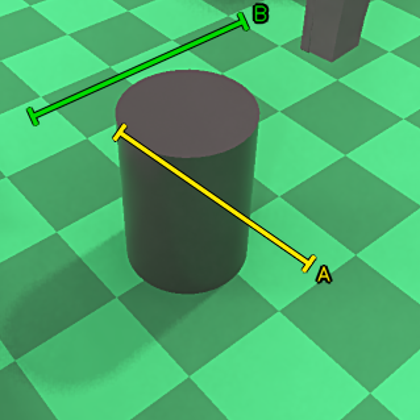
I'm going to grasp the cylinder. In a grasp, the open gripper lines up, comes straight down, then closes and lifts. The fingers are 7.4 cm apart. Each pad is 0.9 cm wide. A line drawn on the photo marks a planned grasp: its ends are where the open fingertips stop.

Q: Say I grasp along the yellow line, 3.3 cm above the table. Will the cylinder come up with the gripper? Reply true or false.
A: true
